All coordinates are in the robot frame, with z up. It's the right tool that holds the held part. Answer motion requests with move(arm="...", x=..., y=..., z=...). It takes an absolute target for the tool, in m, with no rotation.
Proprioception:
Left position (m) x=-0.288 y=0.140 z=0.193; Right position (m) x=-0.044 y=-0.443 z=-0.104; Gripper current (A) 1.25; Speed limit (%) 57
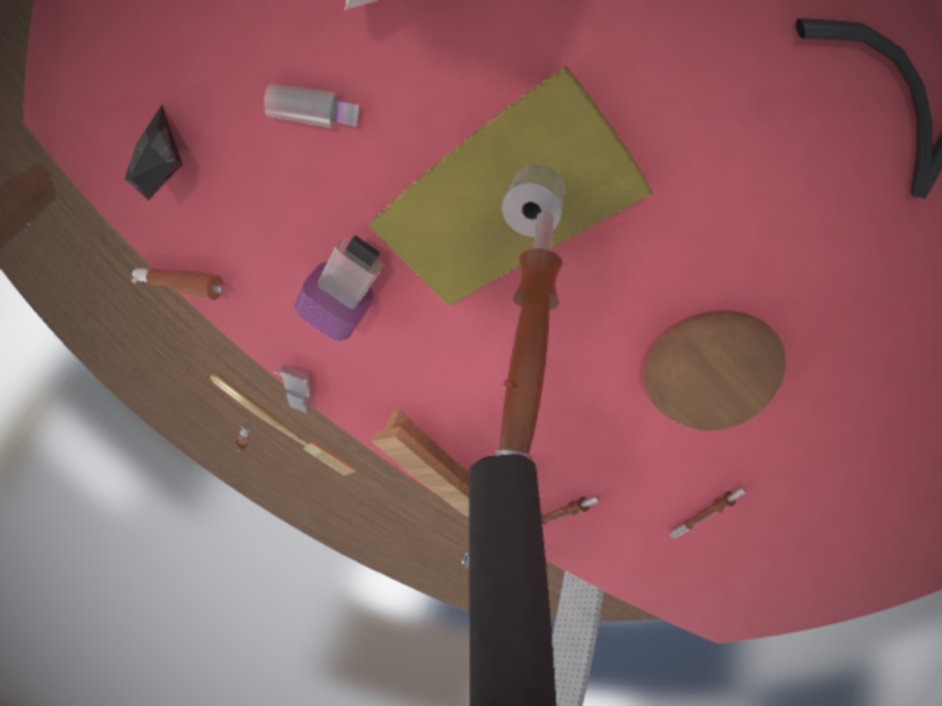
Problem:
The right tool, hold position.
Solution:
move(arm="right", x=-0.044, y=-0.443, z=-0.104)
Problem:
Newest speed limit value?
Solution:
57%
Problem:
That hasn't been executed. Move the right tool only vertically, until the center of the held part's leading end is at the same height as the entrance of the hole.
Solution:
move(arm="right", x=-0.044, y=-0.443, z=-0.107)
